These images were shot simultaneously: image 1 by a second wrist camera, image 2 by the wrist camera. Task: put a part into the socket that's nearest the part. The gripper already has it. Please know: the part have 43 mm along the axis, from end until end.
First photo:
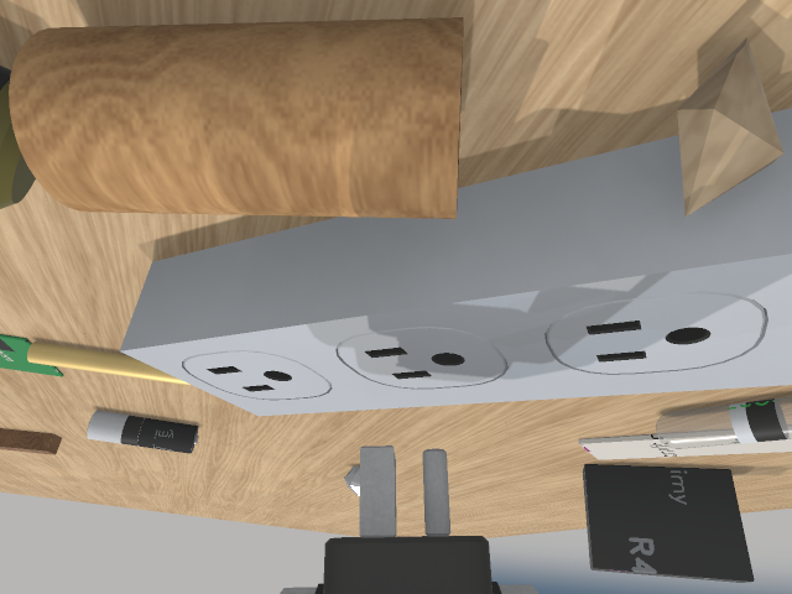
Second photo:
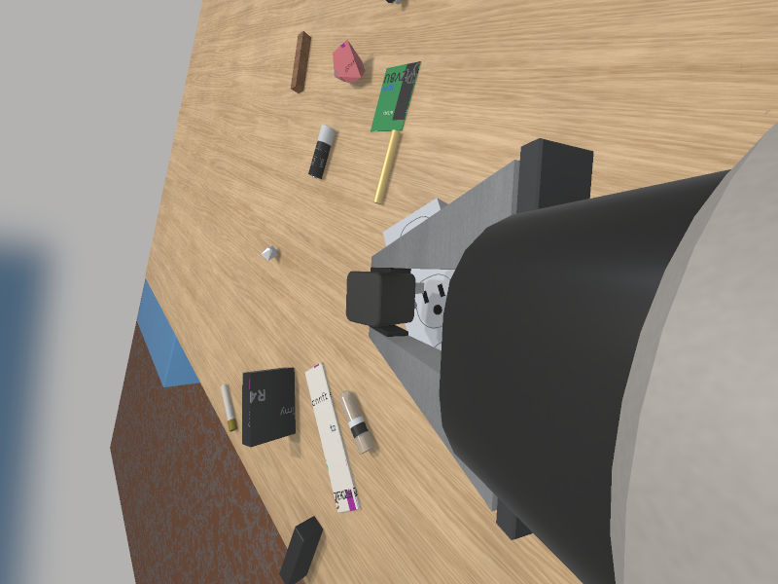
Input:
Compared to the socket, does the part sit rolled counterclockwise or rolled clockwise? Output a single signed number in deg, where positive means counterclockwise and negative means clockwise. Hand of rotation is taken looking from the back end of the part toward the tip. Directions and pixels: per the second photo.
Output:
-25
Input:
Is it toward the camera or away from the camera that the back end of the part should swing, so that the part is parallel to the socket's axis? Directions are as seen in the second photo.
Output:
toward
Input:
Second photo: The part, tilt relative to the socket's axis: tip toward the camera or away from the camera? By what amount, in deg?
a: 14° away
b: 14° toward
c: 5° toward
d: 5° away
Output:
c
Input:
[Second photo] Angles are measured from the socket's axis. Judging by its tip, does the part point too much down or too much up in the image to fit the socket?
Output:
up
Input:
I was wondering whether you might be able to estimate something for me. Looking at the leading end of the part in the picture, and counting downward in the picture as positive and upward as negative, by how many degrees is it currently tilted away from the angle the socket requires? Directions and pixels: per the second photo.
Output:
-6°
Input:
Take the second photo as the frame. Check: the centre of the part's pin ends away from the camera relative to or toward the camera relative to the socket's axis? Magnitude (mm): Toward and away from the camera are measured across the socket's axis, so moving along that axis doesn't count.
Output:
away, 4 mm
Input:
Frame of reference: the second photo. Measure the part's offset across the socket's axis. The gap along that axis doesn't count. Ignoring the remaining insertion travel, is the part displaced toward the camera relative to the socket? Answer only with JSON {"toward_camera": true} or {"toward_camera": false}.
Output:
{"toward_camera": false}
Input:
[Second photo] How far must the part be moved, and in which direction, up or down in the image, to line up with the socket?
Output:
2 mm down
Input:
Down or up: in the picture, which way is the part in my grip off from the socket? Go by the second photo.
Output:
up
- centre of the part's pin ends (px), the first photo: (404, 450)
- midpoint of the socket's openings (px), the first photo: (421, 362)
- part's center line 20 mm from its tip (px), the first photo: (407, 563)
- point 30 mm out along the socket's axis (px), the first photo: (411, 516)
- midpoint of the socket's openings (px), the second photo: (435, 301)
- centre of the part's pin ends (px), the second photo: (415, 295)
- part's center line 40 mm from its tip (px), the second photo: (365, 297)
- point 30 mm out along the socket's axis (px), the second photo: (407, 298)
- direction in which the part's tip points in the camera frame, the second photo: [0.71, -0.02, 0.70]
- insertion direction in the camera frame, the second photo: [0.64, 0.07, 0.76]
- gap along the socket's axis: 17 mm
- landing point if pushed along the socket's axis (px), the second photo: (430, 297)
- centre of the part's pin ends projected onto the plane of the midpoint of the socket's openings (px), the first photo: (411, 368)
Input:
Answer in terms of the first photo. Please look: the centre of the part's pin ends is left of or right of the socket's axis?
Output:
left
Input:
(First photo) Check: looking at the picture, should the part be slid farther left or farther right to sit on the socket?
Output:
Farther right
